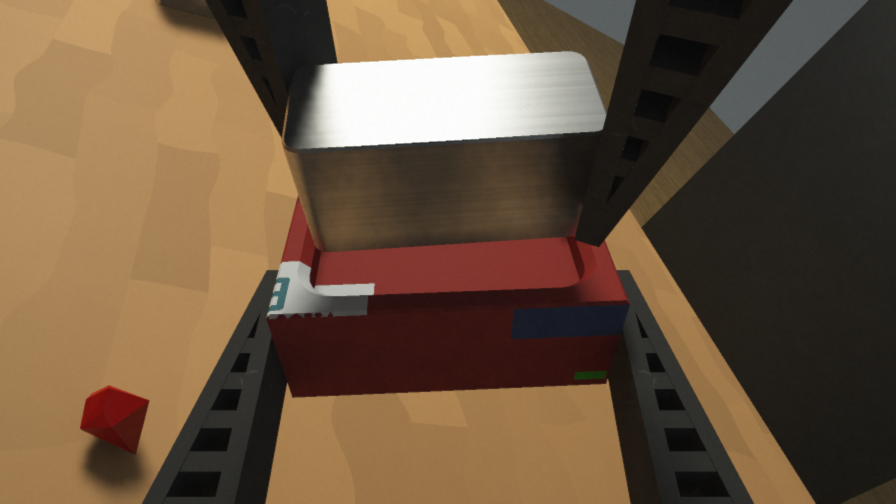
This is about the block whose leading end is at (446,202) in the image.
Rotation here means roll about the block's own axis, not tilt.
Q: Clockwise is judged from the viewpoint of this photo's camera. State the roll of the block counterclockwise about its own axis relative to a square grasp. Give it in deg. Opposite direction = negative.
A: 28

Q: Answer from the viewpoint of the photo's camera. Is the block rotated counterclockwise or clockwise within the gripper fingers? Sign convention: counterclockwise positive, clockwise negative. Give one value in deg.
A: 28

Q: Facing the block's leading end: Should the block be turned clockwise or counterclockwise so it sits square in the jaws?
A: Counterclockwise

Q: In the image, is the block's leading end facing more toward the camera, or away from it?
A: Away
